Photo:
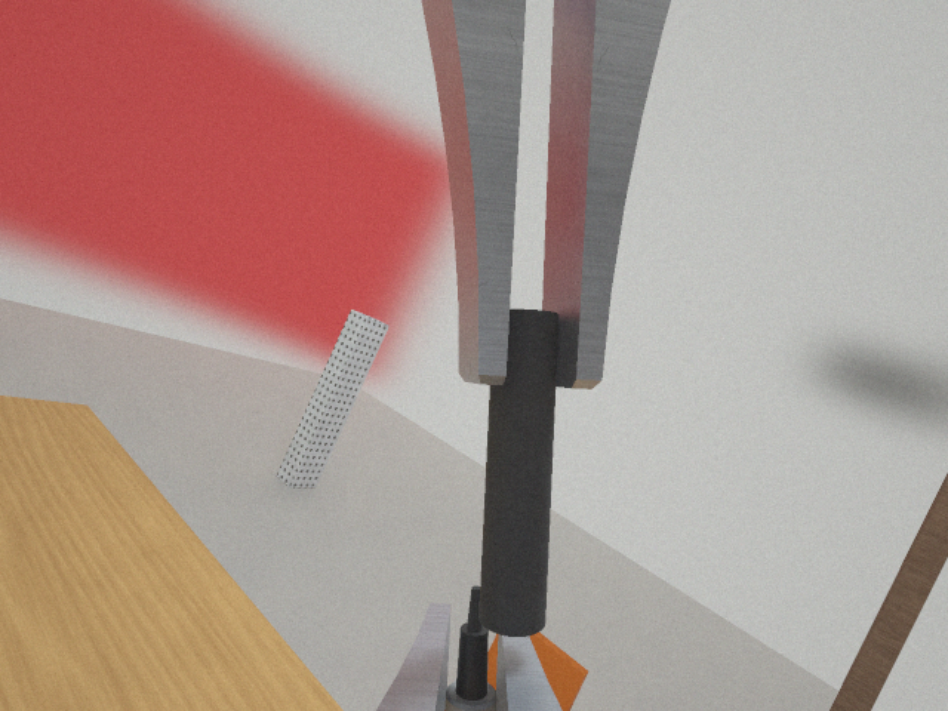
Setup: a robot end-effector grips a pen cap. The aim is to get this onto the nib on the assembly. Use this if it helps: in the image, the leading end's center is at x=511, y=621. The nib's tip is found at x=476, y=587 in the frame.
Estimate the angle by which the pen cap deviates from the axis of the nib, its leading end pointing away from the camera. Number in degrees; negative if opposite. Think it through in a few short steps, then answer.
If it were straight, the pen cap would be seen about 65° from end-on
It's seen about 65° from end-on
Its tail end leans 65 - 65 = 0°
So: 0
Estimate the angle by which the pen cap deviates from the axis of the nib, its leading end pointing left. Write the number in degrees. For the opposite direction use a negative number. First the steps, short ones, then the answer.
Leading end at x=511, y=621
50 mm back along its center line: x=525, y=325
If it were straight, that would be at x=525, y=325
The difference has a component of 0.0 px right
At about 5.85 px/mm, that's 0.0 / 5.85 = 0.0 mm
Its tail end leans asin(0.0 / 50) = 0° that way
So: 0
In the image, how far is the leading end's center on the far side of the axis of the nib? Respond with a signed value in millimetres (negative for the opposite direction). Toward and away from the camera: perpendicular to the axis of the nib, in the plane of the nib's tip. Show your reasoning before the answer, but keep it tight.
Leading end at x=511, y=621, nib at x=476, y=587
Gap along the axis ≈ 1.5 mm
Pushed straight on, it lands at x=511, y=630
Its miss has a component of 39.7 px towards the camera
Scale that way ≈ 2.41 px/mm
Offset = 39.7 / 2.41 = 16.5 mm
So: -16.5
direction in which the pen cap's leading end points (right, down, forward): [-0.05, 1.00, -0.03]
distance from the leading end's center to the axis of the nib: 17.9 mm
